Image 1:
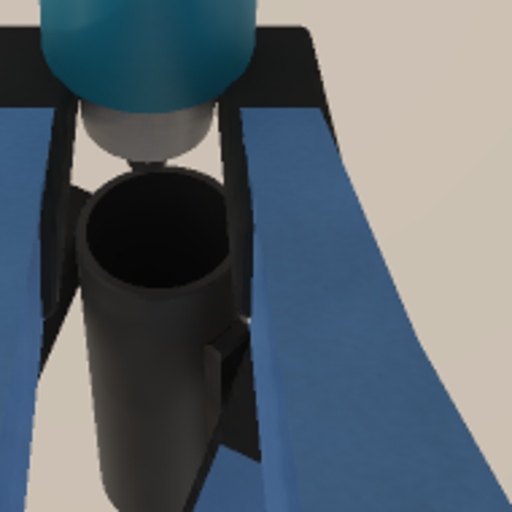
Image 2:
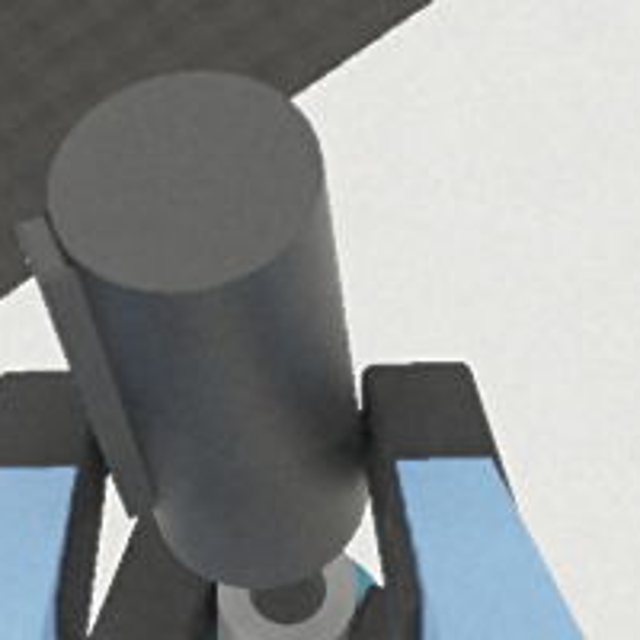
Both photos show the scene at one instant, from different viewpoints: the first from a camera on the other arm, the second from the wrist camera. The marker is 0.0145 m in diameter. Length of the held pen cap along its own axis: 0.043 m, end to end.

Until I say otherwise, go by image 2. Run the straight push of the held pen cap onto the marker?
No. Swing the held pen cap's tail end 3° right, pivoting on its leading end. Move the held pen cap 1.4 mm right and 0.8 mm to the near side. Then slide it straight on.
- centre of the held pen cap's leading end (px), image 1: (161, 227)
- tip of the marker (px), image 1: (146, 156)
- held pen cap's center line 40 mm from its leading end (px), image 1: (173, 447)
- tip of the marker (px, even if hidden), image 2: (284, 556)
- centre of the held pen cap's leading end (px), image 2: (261, 490)
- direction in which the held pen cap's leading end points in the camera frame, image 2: [0.12, 0.61, 0.78]
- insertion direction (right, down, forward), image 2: [0.06, 0.62, 0.78]
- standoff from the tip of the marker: 11.1 mm
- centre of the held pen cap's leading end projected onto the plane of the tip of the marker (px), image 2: (268, 550)
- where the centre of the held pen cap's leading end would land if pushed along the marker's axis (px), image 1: (162, 156)
